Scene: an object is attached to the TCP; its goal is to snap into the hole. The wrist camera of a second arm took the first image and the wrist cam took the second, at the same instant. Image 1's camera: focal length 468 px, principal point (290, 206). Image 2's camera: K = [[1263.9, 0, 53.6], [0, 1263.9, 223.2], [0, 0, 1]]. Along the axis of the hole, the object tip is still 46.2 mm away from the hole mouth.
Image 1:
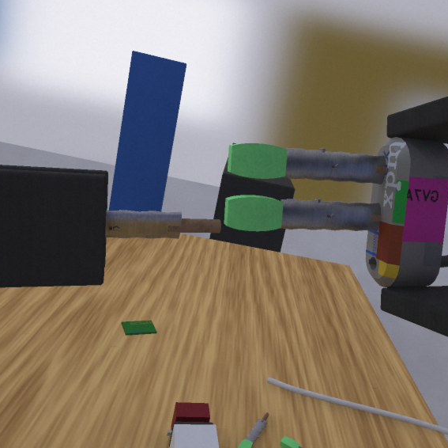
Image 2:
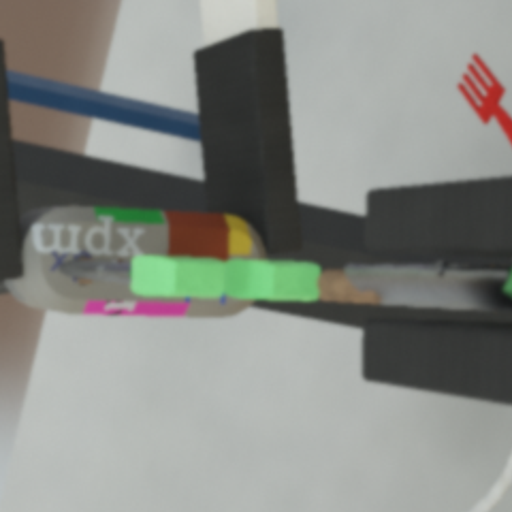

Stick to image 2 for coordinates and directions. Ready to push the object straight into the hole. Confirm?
Not yet. Roll the object 28.9° anticlockwise, as seen from its back end. Shift the object 10.0 mm away from the viewer. Then push it straight in.

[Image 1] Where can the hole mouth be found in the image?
(373, 263)

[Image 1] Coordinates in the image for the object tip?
(219, 226)

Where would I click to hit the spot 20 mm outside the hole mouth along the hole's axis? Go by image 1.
(310, 263)

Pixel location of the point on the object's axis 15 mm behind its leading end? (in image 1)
(160, 225)

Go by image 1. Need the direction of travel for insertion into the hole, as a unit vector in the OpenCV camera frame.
[0.94, 0.04, 0.33]

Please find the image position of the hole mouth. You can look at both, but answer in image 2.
(238, 274)

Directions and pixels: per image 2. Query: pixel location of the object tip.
(328, 283)

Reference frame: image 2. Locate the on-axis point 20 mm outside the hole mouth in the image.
(297, 278)

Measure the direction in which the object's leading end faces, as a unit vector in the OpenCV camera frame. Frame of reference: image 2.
[-0.31, 0.03, 0.95]

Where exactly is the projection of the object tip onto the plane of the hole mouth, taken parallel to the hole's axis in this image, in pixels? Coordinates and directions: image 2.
(183, 272)

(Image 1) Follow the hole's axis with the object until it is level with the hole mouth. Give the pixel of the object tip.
(376, 230)
